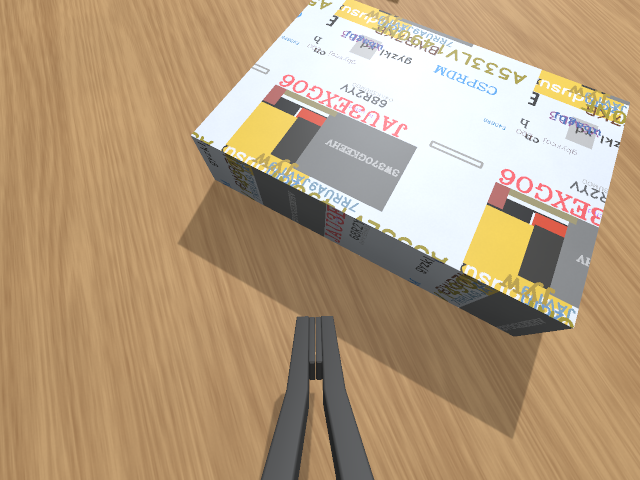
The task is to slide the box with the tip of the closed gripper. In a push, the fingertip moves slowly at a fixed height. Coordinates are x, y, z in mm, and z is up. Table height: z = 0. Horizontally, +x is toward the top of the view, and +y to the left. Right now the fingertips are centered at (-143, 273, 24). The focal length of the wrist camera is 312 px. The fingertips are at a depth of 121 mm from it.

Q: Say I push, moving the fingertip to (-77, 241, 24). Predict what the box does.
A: It slides along with almost no turn.

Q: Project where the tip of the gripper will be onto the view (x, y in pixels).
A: (384, 180)

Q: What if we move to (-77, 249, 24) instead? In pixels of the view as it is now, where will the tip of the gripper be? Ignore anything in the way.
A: (366, 180)

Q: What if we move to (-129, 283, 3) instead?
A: (292, 301)
